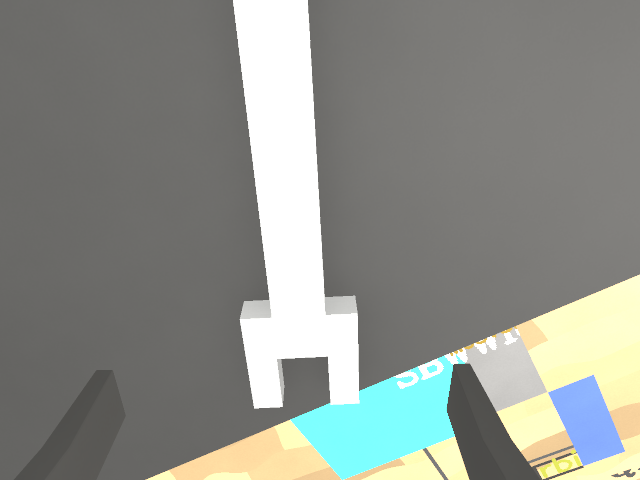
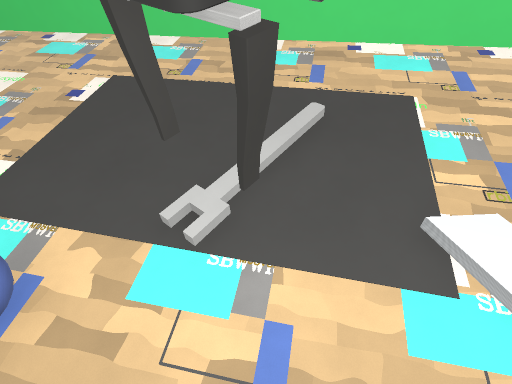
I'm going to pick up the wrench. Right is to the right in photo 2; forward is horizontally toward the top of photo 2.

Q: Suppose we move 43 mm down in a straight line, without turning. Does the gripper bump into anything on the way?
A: No.
